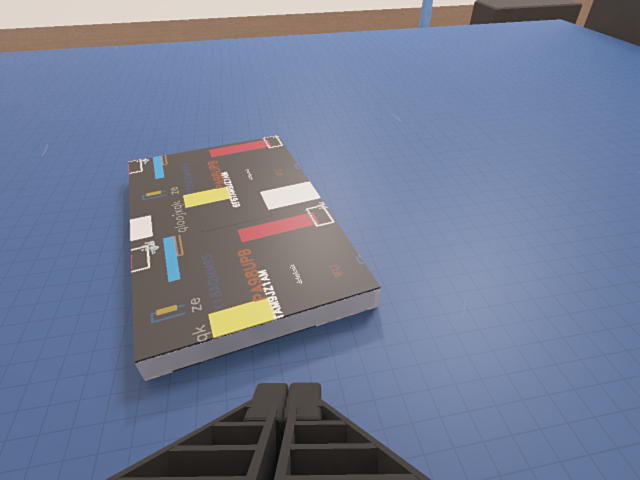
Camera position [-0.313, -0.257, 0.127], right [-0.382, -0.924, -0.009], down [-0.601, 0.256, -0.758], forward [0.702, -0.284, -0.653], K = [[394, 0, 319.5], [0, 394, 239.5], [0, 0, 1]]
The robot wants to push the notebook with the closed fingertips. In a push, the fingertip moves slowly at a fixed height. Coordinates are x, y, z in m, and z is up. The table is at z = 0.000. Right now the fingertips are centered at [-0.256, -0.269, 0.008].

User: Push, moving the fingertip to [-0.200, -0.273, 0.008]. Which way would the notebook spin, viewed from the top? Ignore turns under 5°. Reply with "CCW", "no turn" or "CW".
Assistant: no turn
